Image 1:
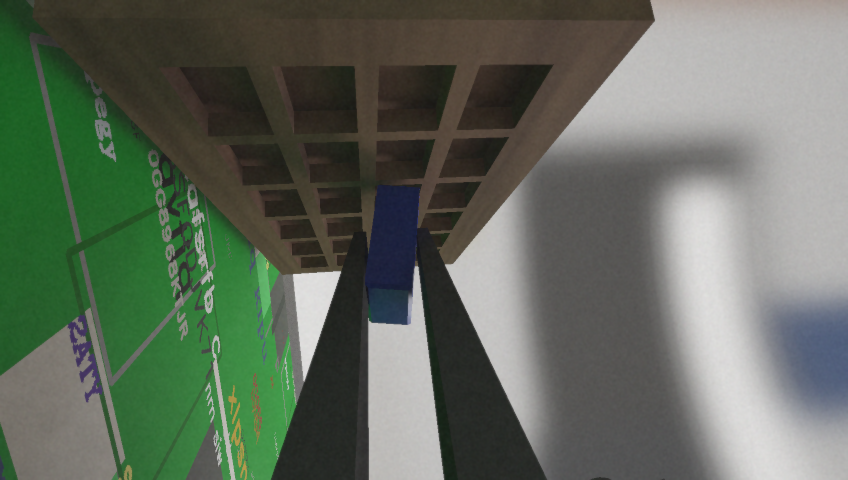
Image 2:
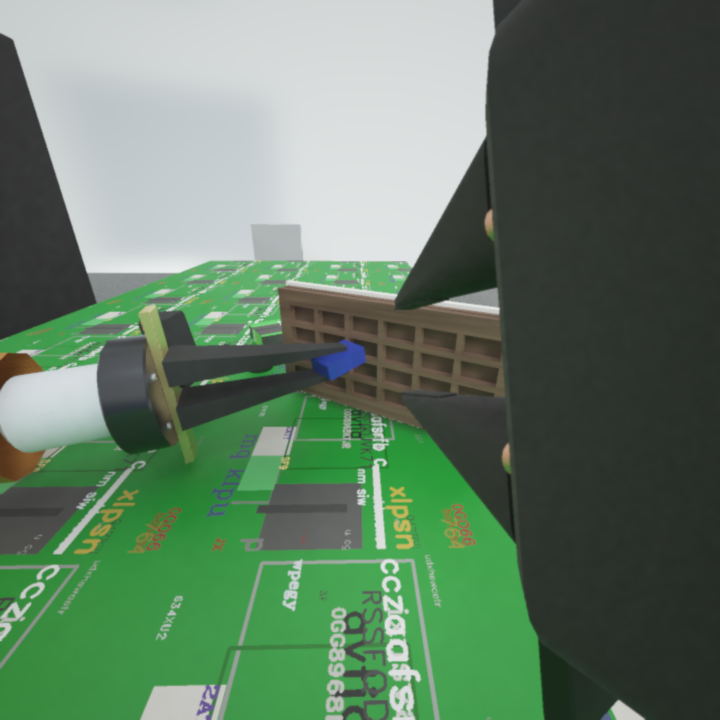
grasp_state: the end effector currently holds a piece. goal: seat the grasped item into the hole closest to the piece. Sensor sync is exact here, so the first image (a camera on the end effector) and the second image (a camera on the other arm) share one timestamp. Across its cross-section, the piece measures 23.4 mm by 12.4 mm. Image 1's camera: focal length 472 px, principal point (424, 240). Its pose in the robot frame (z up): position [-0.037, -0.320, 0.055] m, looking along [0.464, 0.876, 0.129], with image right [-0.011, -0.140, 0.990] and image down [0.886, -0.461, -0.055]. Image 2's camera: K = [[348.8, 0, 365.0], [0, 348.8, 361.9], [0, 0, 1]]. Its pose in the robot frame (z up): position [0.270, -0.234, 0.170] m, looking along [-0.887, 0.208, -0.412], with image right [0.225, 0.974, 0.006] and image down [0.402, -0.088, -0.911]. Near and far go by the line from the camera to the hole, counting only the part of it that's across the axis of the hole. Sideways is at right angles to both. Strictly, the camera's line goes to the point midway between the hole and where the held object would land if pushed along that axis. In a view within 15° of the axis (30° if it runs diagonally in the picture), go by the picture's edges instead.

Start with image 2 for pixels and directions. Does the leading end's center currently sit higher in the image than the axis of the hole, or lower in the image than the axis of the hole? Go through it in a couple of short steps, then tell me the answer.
Leading end at (355, 349), hole at (363, 349)
Gap along the axis ≈ 4.5 mm
Pushed straight in, it lands at (358, 347)
Its miss has a component of 3.5 px up in the image
Scale that way ≈ 1.27 px/mm
Offset = 3.5 / 1.27 = 2.8 mm
Answer: Higher
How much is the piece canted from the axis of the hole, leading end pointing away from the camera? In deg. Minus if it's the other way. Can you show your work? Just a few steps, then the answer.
Leading end at (355, 349)
30 mm back along its center line: (325, 366)
If it were straight, that would be at (334, 363)
The difference has a component of 11.1 px away from the camera
At about 1.03 px/mm, that's 11.1 / 1.03 = 10.8 mm
Its tail end leans asin(10.8 / 30) = 21° that way, so its leading end points towards the camera
Answer: -21
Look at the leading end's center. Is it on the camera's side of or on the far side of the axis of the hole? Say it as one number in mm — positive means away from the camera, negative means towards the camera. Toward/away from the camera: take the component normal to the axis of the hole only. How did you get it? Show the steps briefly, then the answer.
Image 2: leading end at (355, 349), hole at (363, 349)
Image 1: leading end at (399, 208), hole at (396, 198)
Let g be the gap along the axis, d the offset away from image 2's camera, and s the offset downward in image 2
s ≈ -2.7 mm
In image 2 it looks 5.1 mm out along the axis: 0.59 g + 0.81 d + 0.01 s = 5.1
In image 1 it looks 2.9 mm out along the axis: 0.94 g - 0.27 d + 0.19 s = 2.9
Solving: g = 4.5 mm, d = 3.0 mm
Answer: 3.0
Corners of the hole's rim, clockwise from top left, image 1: (375, 185), (422, 183), (414, 210), (374, 212)
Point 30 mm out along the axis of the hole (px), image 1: (403, 290)
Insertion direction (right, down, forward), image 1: [-0.09, -0.97, 0.25]
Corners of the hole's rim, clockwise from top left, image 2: (349, 337), (377, 343), (377, 360), (349, 354)
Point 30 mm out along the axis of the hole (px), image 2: (342, 362)
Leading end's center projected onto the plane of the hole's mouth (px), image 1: (398, 194)
